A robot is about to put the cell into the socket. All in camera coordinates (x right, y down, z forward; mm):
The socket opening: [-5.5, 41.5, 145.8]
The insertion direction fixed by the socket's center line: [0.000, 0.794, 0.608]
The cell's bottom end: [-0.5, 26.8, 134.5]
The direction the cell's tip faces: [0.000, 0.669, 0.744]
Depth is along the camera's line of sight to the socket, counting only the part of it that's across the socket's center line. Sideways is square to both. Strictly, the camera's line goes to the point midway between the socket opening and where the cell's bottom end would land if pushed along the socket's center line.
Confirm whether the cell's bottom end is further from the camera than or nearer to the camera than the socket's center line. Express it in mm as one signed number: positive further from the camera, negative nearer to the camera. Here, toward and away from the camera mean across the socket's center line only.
-0.2
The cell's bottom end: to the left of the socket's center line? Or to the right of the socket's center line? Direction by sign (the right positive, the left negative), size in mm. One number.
5.1
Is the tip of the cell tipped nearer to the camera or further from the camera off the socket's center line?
further
